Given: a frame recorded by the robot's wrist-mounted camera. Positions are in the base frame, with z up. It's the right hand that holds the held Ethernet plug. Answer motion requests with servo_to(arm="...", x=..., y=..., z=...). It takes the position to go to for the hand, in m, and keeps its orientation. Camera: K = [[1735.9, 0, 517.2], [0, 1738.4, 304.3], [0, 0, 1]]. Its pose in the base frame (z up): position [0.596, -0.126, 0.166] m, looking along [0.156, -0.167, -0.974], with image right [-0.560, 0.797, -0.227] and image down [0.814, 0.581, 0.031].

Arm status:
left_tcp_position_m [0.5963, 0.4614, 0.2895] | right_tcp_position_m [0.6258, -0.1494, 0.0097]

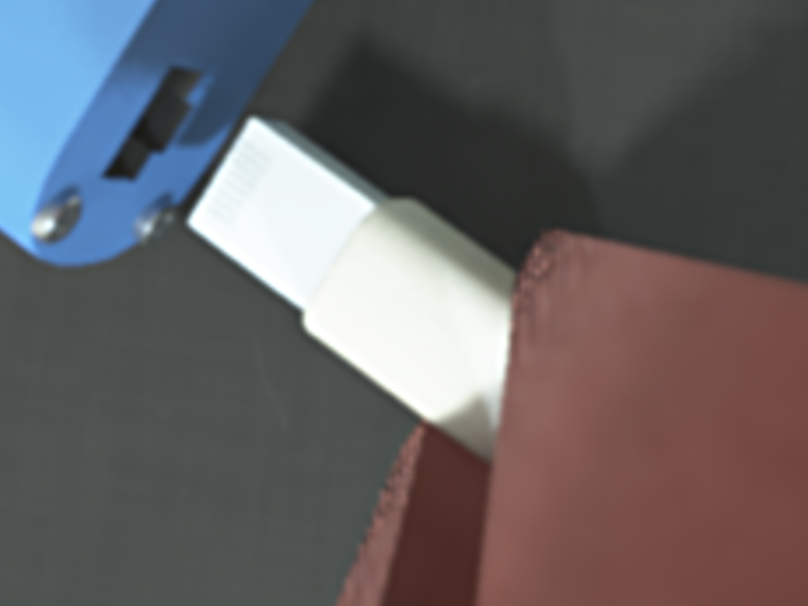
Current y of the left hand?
0.4614
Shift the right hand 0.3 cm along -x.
servo_to(arm="right", x=0.6228, y=-0.1494, z=0.0097)
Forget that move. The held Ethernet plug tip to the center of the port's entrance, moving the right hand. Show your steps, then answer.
Now at [0.6258, -0.1494, 0.0097]
Move by [0.0001, -0.0073, 0.0049]
x: 0.6258 + 0.0001 = 0.6259
y: -0.1494 - 0.0073 = -0.1567
z: 0.0097 + 0.0049 = 0.0146
So: servo_to(arm="right", x=0.6259, y=-0.1567, z=0.0146)
